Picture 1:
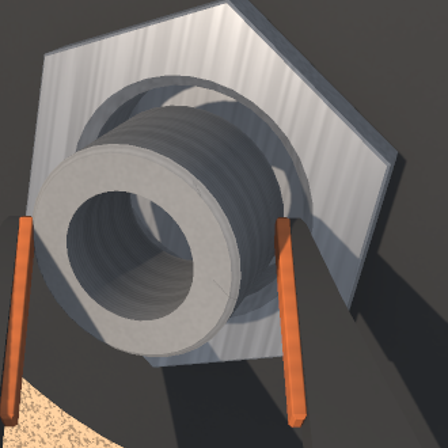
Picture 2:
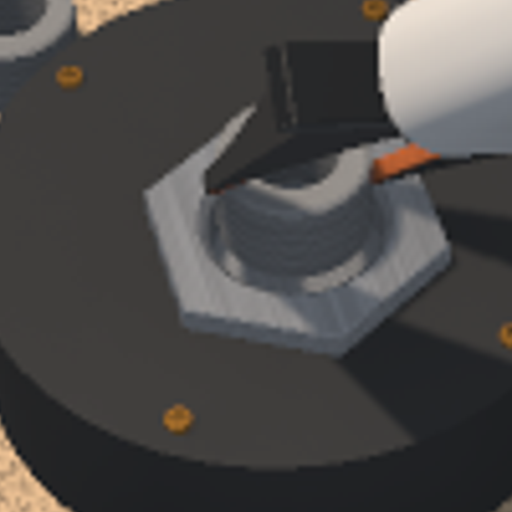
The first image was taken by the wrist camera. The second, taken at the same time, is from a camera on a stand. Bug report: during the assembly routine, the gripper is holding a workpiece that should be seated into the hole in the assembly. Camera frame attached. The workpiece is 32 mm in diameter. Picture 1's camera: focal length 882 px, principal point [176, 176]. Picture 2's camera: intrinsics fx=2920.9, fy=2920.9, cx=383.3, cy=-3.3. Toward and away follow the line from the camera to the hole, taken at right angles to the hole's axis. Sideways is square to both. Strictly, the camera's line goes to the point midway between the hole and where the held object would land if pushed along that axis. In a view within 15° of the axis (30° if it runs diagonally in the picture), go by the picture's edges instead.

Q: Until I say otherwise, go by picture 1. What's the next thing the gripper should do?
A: It's lined up and straight, so slide it straight in.
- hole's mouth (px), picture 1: [186, 202]
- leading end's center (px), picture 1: [185, 204]
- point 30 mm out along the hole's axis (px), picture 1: [96, 285]
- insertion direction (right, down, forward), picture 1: [0.39, -0.33, 0.86]
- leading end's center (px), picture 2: [295, 218]
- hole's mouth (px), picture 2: [295, 218]
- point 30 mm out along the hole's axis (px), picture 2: [291, 121]
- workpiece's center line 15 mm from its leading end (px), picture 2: [293, 170]
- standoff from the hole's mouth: 0 mm
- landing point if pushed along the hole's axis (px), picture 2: [295, 218]
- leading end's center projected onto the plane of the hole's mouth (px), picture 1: [186, 203]
